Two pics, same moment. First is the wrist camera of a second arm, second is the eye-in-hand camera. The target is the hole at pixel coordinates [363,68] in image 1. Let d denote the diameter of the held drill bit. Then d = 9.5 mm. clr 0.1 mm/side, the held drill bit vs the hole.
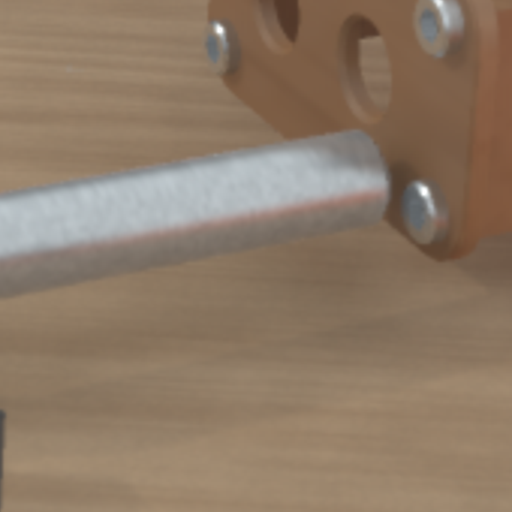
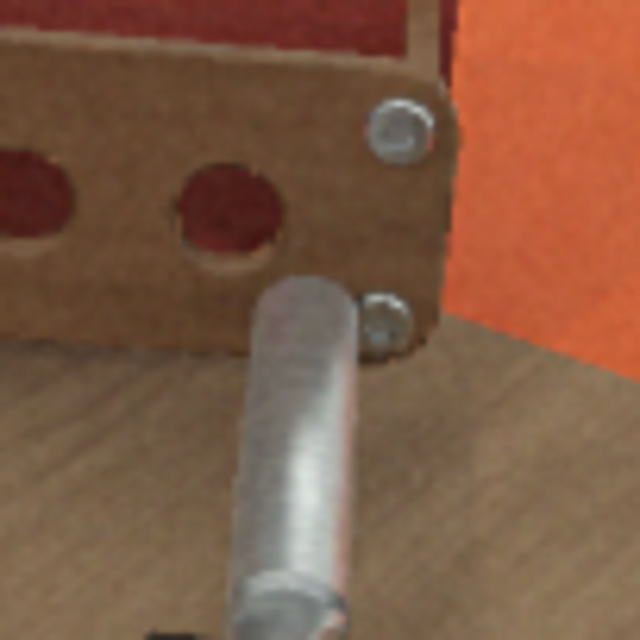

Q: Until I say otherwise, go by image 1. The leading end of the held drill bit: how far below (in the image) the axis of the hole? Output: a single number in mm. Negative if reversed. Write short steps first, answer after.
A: Leading end at (370, 176), hole at (363, 68)
Gap along the axis ≈ 3.0 mm
Pushed straight in, it lands at (397, 171)
Its miss has a component of 107.0 px down in the image
Scale that way ≈ 10.23 px/mm
Offset = 107.0 / 10.23 = 10.5 mm
=> 10.5
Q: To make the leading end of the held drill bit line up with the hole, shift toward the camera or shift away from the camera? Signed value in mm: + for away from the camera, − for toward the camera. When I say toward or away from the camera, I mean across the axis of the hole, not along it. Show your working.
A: Image 1: leading end at (370, 176), hole at (363, 68)
Image 2: leading end at (306, 317), hole at (228, 218)
Let g be the gap along the axis, d the offset away from image 1's camera, and s the offset downward in image 1
s ≈ 10.5 mm
In image 1 it looks 1.0 mm out along the axis: 0.88 g + 0.47 d - 0.01 s = 1.0
In image 2 it looks 8.3 mm across the axis (right is positive): -0.85 d + 0.53 s = 8.3
Solving: g = 3.0 mm, d = -3.2 mm
=> 3.2
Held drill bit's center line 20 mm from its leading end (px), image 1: (184, 211)
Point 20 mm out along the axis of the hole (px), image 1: (179, 100)
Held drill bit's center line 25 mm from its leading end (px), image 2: (297, 458)
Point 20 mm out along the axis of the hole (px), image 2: (213, 323)
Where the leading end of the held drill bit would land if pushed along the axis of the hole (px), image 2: (307, 301)
